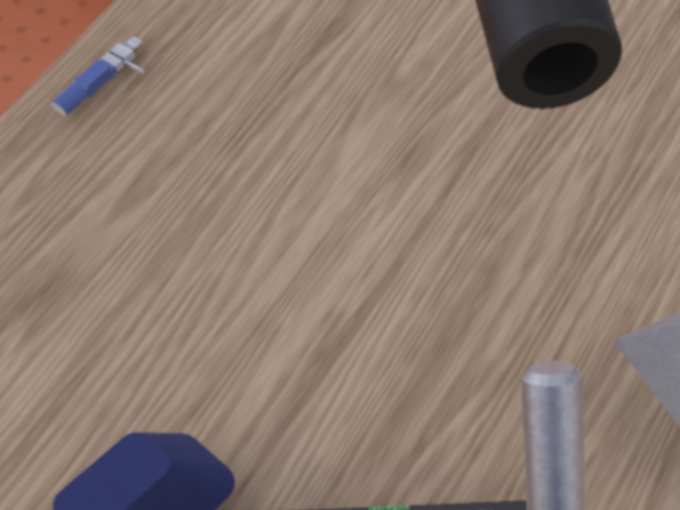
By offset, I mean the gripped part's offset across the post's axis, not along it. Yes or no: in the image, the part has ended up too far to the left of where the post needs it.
No

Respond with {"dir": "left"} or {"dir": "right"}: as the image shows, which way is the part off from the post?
{"dir": "right"}

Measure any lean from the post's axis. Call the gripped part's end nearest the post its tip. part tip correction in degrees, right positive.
-12

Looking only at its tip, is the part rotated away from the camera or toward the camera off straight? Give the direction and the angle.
Toward the camera, 37°
